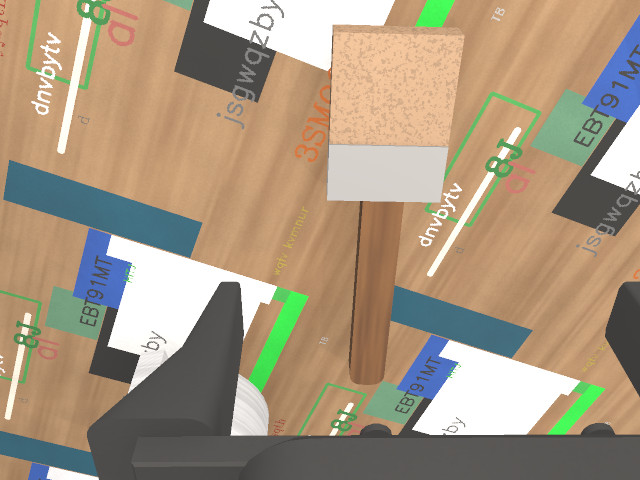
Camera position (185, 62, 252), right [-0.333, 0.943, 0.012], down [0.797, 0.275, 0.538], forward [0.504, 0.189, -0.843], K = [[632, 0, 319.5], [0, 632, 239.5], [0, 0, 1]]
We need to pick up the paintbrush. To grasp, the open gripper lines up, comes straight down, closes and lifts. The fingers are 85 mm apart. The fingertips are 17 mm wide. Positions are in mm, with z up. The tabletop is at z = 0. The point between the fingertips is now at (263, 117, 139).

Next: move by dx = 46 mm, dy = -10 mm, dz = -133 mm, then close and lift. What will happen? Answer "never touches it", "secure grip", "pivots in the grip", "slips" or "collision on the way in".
collision on the way in

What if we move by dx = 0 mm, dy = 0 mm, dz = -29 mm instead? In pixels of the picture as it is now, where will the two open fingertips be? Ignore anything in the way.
(252, 241) and (569, 242)
